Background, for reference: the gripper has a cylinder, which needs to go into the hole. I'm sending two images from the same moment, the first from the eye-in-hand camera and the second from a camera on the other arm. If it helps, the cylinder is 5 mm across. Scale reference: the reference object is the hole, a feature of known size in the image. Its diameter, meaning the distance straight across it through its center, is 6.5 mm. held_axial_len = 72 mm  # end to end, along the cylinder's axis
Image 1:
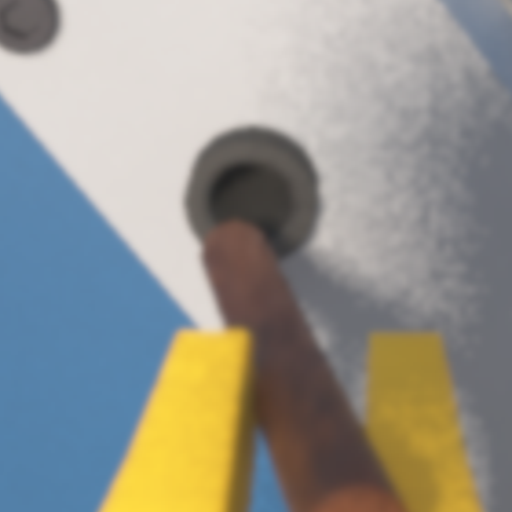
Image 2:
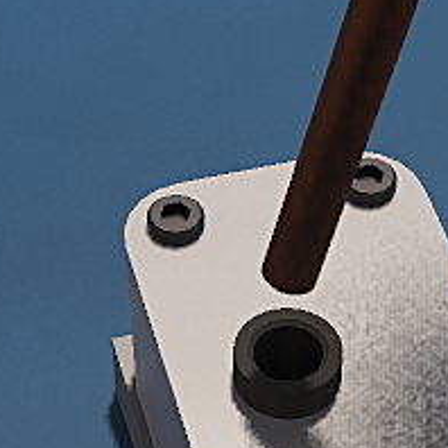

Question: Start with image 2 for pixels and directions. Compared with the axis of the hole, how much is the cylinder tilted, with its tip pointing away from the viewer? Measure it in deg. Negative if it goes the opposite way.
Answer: -7
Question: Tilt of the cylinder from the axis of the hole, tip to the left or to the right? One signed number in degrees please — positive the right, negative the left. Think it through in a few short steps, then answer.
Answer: Tip at (288,277)
20 mm back along its center line: (351,95)
If it were straight, that would be at (294,108)
The difference has a component of 57.1 px to the right
At about 12.67 px/mm, that's 57.1 / 12.67 = 4.5 mm
Its rear end leans asin(4.5 / 20) = 13° that way, so its tip points to the left
So: -13
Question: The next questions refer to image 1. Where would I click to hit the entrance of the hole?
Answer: (250,205)
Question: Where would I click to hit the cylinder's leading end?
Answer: (234,255)
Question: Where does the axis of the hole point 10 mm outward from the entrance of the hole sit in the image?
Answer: (237,252)
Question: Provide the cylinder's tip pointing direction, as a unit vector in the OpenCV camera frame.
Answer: [-0.17, -0.20, 0.97]
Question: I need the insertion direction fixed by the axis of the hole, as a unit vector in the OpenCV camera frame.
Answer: [0.01, -0.39, 0.92]
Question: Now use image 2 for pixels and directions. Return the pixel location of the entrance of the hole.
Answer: (288,349)
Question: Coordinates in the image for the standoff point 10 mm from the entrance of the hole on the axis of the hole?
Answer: (290,278)
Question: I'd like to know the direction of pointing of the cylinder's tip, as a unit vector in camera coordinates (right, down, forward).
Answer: [-0.27, 0.65, 0.71]
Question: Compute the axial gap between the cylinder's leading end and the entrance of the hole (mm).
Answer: 10.1 mm
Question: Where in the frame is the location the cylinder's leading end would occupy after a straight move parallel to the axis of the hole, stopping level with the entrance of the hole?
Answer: (285,350)
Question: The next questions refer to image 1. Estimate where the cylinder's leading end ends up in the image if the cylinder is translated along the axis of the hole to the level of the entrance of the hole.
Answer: (247,206)
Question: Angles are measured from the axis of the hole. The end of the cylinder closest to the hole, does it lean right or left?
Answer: It leans left.
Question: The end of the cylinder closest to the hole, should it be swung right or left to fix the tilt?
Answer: It should be swung right.
